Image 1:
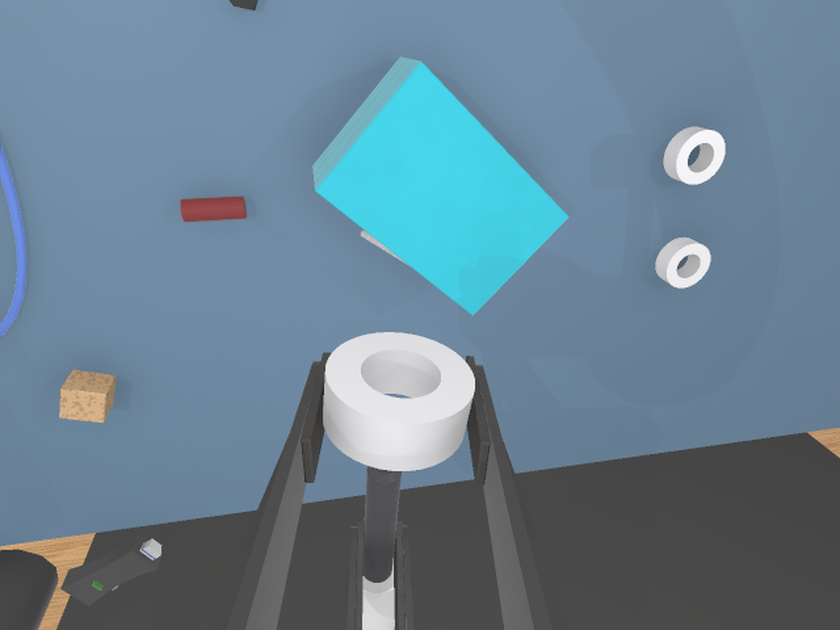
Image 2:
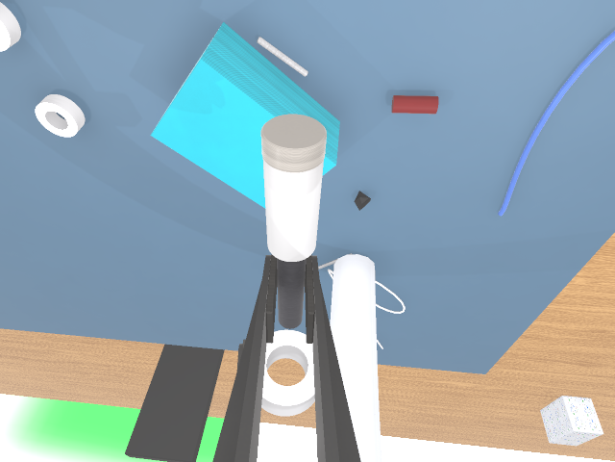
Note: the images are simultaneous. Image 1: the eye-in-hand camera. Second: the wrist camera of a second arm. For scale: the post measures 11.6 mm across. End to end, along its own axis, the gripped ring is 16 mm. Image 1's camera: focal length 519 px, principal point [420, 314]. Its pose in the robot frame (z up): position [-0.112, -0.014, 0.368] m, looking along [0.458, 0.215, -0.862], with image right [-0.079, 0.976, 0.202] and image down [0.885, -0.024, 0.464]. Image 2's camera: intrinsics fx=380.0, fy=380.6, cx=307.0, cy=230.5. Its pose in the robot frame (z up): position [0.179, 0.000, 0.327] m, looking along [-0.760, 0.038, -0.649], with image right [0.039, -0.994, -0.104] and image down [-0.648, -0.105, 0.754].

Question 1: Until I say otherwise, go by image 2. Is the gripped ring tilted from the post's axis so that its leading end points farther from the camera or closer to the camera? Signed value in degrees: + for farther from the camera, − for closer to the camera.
0

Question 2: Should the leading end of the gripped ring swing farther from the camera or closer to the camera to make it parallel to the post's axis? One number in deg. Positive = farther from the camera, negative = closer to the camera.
0
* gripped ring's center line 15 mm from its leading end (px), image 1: [400, 375]
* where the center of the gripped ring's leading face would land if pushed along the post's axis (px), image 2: [287, 338]
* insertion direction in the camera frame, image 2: [0.04, -0.68, -0.73]

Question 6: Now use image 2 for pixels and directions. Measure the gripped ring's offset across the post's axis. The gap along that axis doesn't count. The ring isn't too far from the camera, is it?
No, it isn't.
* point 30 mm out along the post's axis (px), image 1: [390, 393]
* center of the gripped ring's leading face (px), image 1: [394, 417]
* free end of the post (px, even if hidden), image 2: [290, 320]
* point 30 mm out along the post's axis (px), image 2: [289, 348]
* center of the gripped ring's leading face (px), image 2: [287, 364]
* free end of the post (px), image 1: [384, 465]
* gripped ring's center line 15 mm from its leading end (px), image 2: [285, 376]
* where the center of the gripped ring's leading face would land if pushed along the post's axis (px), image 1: [388, 488]

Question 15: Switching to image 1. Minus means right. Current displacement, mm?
-1.9 mm

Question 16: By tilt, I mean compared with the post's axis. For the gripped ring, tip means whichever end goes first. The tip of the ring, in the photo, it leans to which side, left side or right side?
left

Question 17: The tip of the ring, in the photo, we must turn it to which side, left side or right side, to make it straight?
right
